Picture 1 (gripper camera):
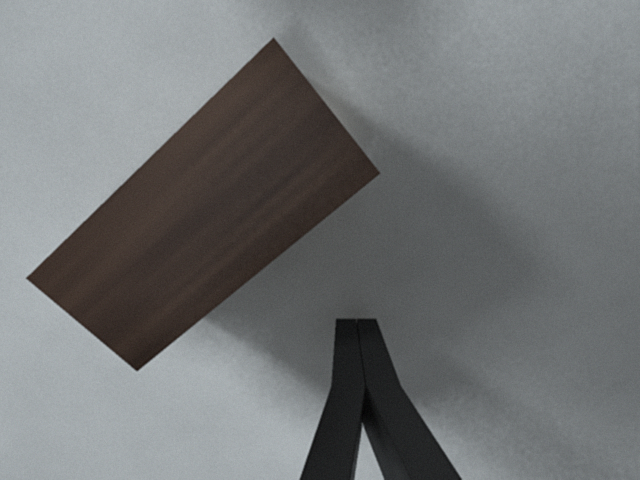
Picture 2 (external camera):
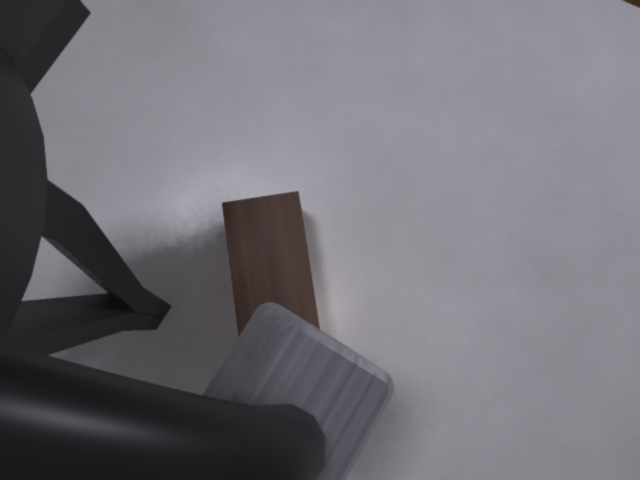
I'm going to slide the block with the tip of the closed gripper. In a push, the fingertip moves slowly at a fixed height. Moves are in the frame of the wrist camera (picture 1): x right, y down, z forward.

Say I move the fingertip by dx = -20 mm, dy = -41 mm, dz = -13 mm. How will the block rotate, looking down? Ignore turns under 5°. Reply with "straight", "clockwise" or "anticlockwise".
anticlockwise
